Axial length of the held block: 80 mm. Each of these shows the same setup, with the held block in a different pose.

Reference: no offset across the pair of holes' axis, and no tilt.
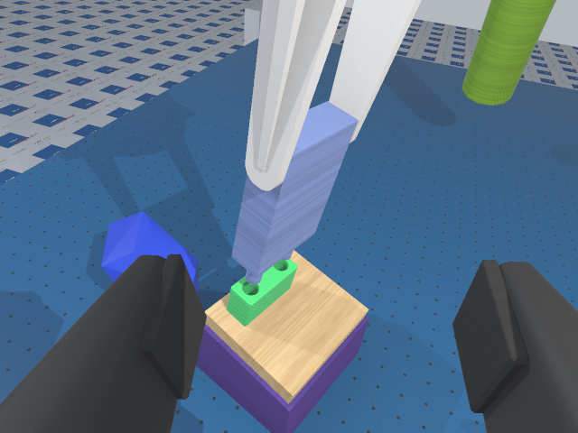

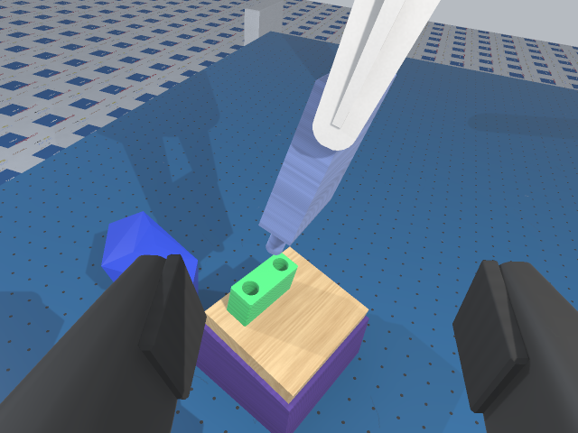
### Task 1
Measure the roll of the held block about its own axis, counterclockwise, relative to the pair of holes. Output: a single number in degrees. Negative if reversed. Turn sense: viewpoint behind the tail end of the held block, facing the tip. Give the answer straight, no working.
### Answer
10
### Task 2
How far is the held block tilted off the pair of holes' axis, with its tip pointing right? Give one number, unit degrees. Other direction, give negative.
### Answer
-6
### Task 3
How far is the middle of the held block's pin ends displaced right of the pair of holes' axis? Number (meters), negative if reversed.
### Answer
0.0034
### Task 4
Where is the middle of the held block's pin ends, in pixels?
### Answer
(285, 236)
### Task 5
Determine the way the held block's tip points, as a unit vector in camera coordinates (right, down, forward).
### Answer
[-0.33, 0.70, 0.64]

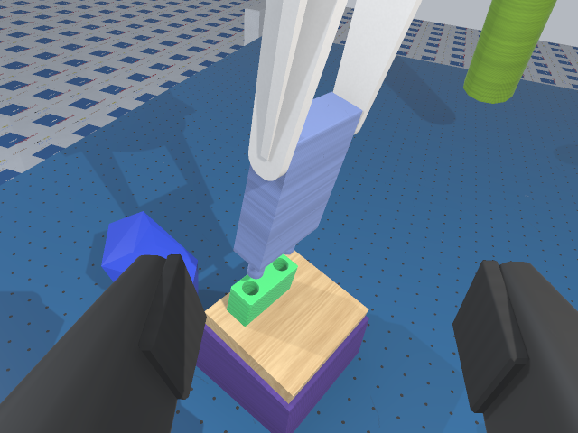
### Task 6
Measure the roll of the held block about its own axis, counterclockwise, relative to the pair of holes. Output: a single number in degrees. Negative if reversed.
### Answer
0
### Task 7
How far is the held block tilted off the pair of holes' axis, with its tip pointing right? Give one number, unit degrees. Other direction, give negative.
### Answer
0
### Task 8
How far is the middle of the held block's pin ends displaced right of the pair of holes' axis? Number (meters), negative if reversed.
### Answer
0.0002
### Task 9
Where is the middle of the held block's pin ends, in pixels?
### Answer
(271, 261)
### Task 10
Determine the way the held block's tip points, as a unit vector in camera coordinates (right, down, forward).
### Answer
[-0.23, 0.70, 0.68]

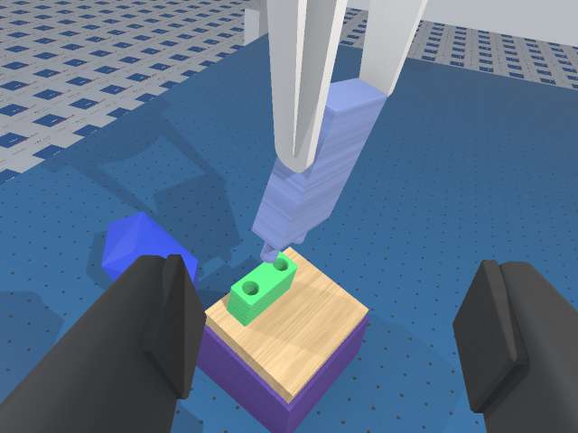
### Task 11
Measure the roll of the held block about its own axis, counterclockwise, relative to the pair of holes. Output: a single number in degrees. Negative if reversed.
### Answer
1
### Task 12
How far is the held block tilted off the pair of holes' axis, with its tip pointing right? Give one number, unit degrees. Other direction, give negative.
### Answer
-4
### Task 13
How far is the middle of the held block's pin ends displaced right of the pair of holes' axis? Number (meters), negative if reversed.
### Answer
0.0036
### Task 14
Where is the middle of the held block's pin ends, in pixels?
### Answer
(282, 248)
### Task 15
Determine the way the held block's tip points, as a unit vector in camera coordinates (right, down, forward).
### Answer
[-0.31, 0.75, 0.58]

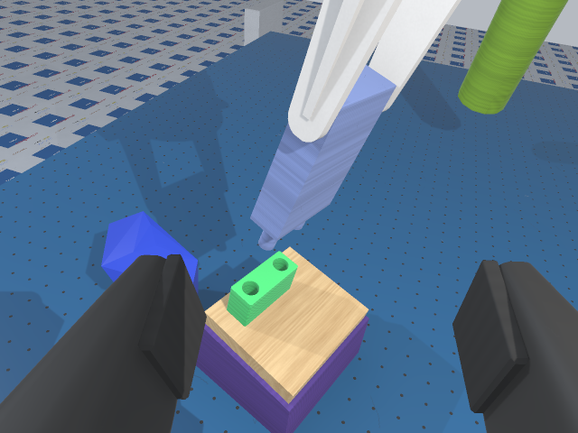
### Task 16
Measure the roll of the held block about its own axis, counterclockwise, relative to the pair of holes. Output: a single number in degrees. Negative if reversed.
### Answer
1
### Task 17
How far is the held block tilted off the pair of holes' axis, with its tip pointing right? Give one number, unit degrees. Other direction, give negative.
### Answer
-7
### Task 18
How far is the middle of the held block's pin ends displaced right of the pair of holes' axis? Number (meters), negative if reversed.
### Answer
0.0011
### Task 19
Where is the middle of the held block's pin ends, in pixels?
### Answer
(280, 234)
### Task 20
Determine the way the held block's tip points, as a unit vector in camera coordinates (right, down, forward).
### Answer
[-0.34, 0.68, 0.65]
